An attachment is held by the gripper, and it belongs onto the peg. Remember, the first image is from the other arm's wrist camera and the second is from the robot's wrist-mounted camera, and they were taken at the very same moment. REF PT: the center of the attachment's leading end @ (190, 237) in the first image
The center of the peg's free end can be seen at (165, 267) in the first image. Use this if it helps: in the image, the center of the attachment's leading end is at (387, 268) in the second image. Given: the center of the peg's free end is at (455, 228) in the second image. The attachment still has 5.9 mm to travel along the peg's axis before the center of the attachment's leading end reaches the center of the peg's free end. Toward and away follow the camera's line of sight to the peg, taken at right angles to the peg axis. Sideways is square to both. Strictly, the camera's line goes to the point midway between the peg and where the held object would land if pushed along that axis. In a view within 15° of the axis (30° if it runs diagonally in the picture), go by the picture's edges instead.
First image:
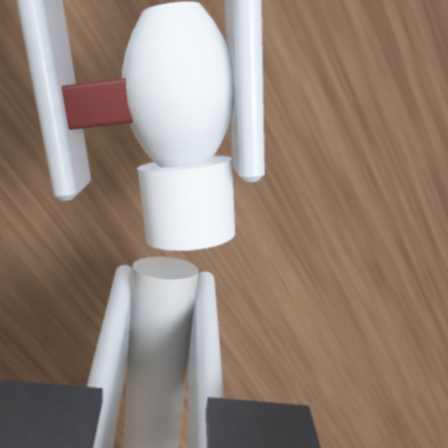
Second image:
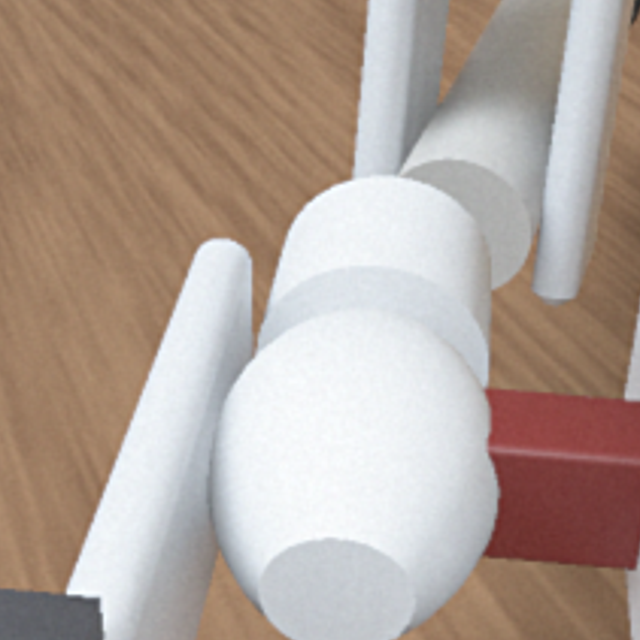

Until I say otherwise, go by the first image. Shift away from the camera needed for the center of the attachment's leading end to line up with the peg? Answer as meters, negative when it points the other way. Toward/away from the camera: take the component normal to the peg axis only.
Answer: -0.0015

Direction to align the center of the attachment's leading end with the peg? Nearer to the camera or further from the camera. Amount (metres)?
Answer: Nearer, 0.0015 m

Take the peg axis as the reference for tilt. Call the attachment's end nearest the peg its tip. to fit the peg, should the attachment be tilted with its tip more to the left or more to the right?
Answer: left

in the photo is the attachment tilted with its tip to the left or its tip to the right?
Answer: right

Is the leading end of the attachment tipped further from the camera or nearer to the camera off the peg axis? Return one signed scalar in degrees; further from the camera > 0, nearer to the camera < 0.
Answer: 0

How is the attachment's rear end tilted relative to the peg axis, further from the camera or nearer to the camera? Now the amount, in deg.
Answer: 0°

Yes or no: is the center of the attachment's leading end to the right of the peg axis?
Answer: Yes

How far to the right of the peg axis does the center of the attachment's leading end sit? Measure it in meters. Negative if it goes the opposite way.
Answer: 0.0042
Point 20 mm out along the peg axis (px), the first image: (174, 161)
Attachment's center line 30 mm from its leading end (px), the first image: (176, 63)
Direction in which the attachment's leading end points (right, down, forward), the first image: [0.11, 0.91, 0.40]
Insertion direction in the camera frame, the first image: [-0.07, 0.91, 0.41]
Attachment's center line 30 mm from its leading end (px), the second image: (350, 509)
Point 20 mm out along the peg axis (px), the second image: (395, 355)
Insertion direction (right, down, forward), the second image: [0.24, -0.51, 0.82]
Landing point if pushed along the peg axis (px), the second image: (405, 235)
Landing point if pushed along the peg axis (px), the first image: (187, 266)
